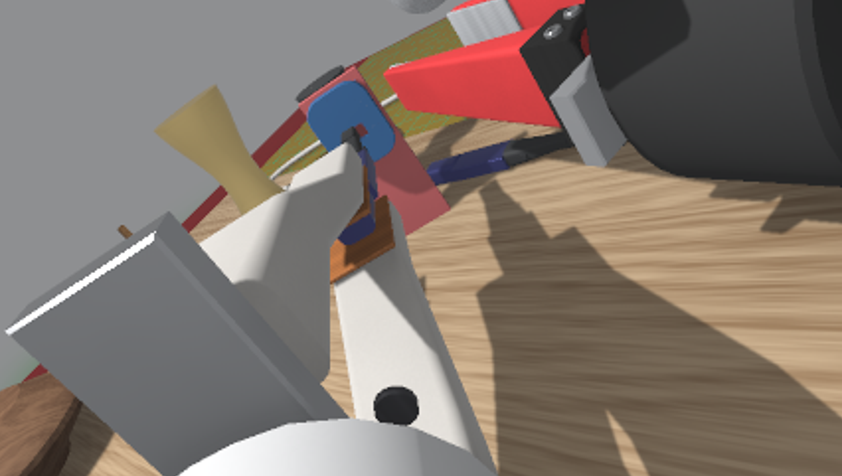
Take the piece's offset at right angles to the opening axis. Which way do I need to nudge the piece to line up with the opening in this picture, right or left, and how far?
Right, 3.2 mm
